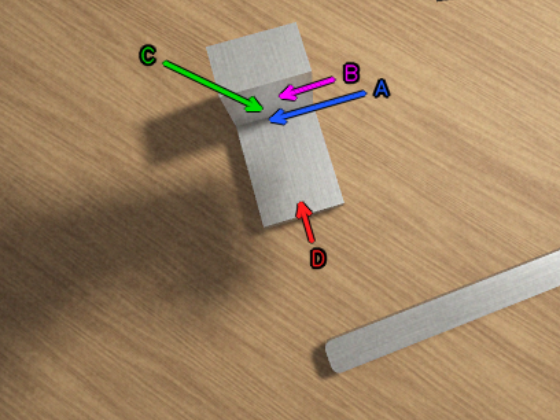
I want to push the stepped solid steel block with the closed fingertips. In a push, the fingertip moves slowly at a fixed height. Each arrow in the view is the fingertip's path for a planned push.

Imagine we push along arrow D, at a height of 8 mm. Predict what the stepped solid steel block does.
It slides along with almost no turn.
